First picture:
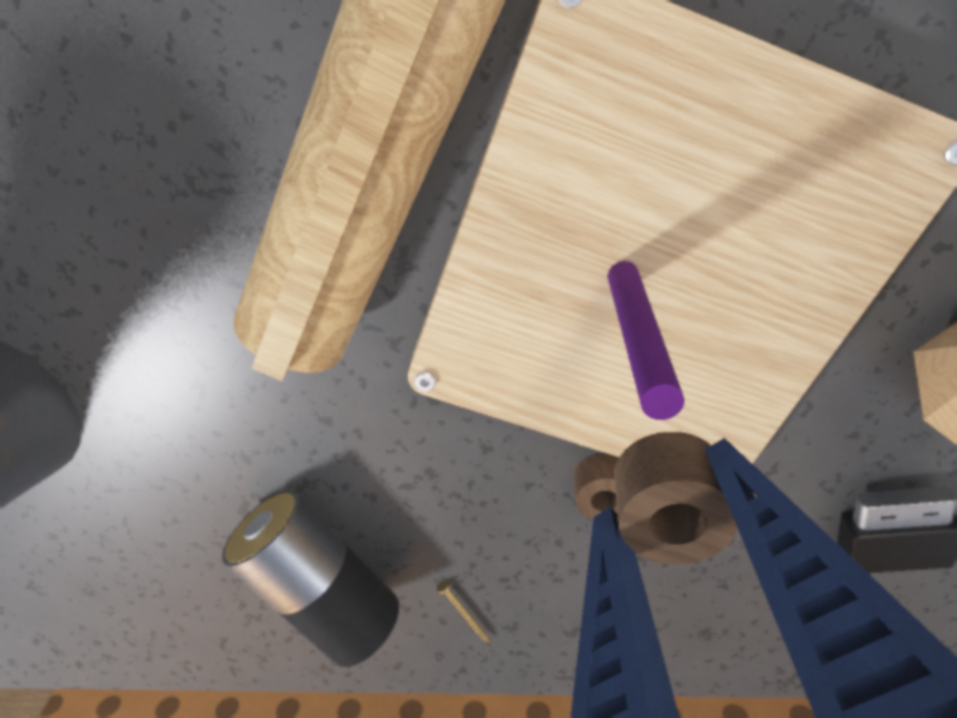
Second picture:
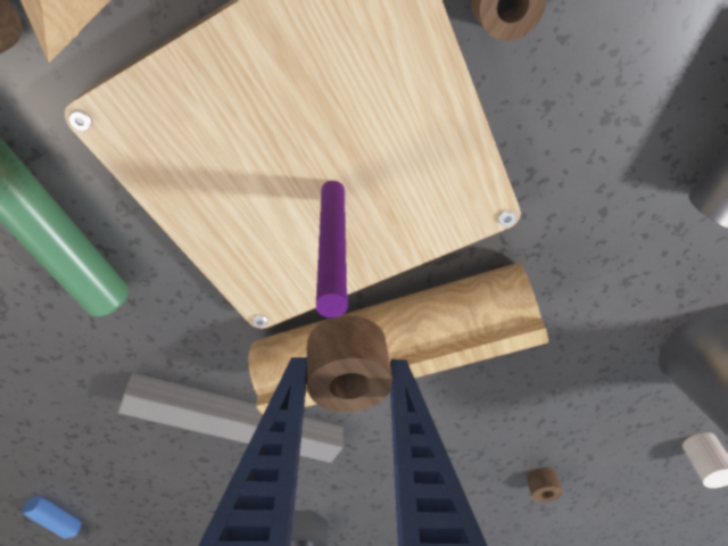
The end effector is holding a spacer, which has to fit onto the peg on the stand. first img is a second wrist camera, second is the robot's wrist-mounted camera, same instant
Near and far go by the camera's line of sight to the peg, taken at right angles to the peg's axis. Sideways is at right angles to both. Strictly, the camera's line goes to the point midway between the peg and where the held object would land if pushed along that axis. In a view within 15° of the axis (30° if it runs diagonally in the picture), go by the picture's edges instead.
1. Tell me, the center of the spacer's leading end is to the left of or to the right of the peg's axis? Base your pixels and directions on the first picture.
left
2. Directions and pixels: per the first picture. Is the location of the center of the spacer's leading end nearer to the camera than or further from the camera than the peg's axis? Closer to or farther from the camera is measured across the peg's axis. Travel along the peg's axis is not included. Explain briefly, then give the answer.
The first picture: leading end at x=668, y=472, peg at x=662, y=402
The second picture: leading end at x=346, y=343, peg at x=331, y=305
Let g be the gap along the axis, d the offset away from the first picture's camera, and s the offset to the right in the first picture
s ≈ -2.7 mm
In the first picture it looks 12.3 mm out along the axis: 0.59 g + 0.81 d + 0.01 s = 12.3
In the second picture it looks 9.0 mm out along the axis: 0.67 g - 0.69 d - 0.26 s = 9.0
Solving: g = 16.0 mm, d = 3.5 mm
Final answer: further
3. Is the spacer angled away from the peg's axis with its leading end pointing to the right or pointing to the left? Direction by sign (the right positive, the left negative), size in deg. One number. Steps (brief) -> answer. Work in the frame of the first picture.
Leading end at x=668, y=472
10 mm back along its center line: x=675, y=511
If it were straight, that would be at x=678, y=510
The difference has a component of 3.4 px to the left
At about 6.03 px/mm, that's 3.4 / 6.03 = 0.6 mm
Its rear end leans asin(0.6 / 10) = 3° that way, so its leading end points to the right
Final answer: 3
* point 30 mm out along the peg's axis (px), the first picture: x=695, y=508
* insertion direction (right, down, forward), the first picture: [0.05, -0.52, 0.86]
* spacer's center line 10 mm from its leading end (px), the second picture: x=349, y=375
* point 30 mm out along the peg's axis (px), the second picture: x=330, y=395
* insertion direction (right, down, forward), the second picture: [-0.04, -0.63, 0.78]
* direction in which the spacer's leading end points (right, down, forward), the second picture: [-0.09, -0.64, 0.76]
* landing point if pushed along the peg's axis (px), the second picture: x=345, y=299
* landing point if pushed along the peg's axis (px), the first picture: x=653, y=420
